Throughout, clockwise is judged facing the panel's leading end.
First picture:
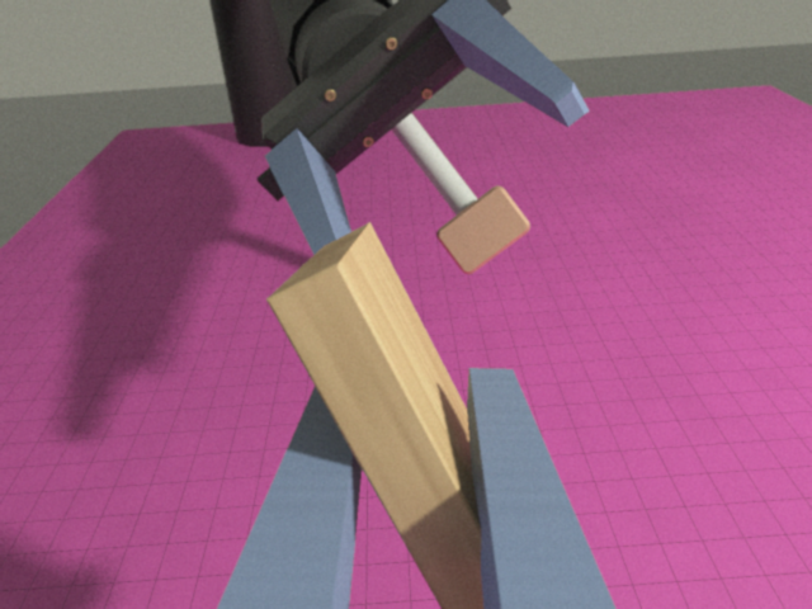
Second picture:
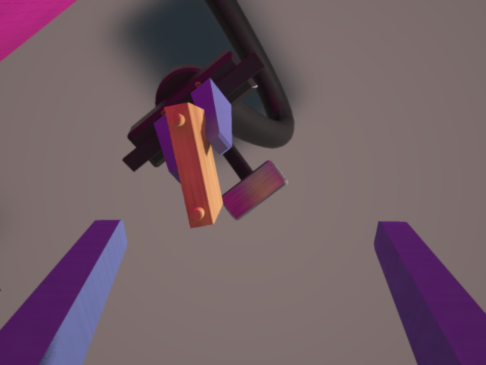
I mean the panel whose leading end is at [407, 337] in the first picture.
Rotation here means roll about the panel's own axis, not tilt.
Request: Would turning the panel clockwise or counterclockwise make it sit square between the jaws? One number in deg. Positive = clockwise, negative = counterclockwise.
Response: -26.9

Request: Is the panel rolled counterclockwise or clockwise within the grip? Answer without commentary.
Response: Clockwise

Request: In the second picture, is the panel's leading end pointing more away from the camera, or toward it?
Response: Toward
